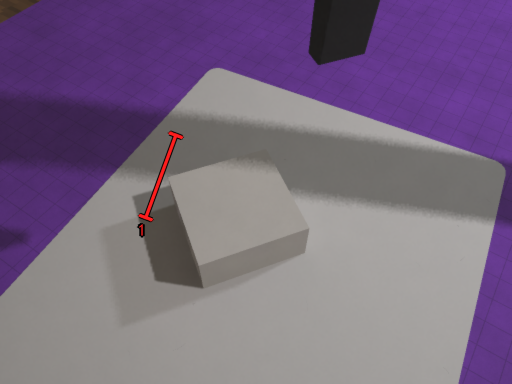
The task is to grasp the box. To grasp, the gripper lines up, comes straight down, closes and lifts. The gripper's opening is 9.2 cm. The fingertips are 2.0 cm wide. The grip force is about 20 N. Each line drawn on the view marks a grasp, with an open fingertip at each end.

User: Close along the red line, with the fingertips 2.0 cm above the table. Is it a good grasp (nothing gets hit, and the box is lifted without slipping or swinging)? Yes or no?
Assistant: No
